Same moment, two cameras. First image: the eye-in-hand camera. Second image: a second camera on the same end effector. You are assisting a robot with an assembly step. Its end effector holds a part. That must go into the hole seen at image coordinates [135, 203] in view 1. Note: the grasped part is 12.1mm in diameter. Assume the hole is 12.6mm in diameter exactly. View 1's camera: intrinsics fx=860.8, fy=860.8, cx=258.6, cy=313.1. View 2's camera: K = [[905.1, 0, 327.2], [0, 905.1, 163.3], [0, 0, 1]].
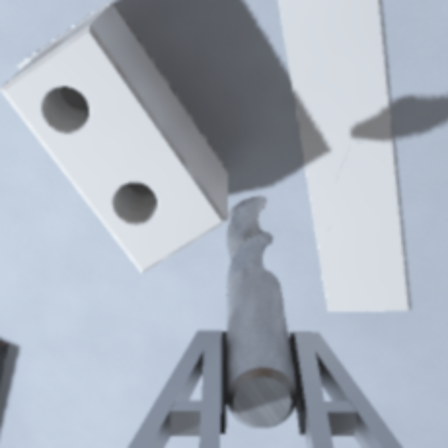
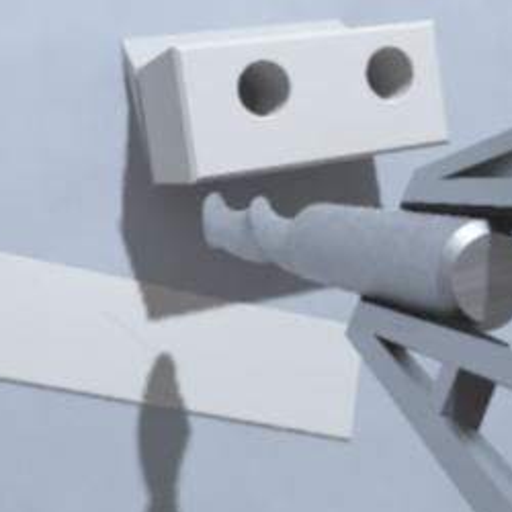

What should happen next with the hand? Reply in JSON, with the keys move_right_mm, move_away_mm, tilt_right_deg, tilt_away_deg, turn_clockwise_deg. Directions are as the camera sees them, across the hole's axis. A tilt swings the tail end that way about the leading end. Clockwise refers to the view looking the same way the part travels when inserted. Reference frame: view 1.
{"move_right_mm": -31.7, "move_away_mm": 4.6, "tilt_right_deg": 0, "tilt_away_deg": 2, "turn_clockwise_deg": 0}
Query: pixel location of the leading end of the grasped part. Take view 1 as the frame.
[247, 208]
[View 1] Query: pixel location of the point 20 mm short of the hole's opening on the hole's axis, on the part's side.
[128, 228]
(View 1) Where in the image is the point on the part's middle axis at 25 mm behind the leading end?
[249, 238]
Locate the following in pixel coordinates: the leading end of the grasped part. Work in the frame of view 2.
[215, 220]
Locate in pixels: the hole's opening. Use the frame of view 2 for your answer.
[264, 89]
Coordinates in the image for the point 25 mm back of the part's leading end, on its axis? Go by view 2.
[251, 227]
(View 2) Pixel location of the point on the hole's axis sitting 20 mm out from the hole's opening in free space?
[293, 80]
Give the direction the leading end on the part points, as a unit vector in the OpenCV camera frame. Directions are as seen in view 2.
[-0.39, 0.00, 0.92]
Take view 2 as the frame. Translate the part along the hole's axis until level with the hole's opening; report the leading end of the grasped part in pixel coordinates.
[208, 218]
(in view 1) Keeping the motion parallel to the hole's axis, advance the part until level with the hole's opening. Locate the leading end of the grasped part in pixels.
[247, 201]
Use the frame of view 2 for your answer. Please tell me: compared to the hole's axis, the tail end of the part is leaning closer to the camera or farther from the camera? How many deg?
2° farther
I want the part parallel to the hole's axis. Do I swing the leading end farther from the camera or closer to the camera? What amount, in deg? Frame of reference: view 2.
2° farther
